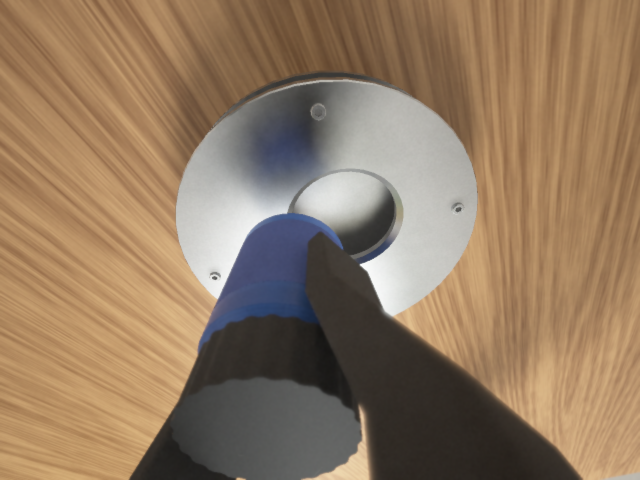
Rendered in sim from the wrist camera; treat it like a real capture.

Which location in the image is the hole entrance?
(345, 224)
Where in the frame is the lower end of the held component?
(293, 256)
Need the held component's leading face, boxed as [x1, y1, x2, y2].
[249, 216, 337, 290]
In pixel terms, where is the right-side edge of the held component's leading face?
(337, 252)
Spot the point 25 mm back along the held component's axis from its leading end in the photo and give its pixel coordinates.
(285, 312)
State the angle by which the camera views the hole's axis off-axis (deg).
35
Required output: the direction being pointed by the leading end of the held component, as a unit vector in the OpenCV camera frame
[0.00, -0.49, 0.87]
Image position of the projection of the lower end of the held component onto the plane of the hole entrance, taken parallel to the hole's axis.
(293, 227)
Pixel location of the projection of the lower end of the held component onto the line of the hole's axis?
(352, 252)
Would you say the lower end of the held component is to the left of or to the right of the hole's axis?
Left
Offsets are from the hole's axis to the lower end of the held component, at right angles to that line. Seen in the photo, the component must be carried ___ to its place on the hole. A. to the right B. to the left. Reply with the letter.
A
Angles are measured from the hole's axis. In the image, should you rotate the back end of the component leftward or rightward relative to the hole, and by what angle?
Rightward, 3°
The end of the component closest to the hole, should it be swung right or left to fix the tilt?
It should be swung left.
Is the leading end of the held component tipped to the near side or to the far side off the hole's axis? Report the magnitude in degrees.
8° to the far side
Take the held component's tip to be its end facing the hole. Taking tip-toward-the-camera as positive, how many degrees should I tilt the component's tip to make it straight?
8 degrees
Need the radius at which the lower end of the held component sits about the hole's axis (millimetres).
19
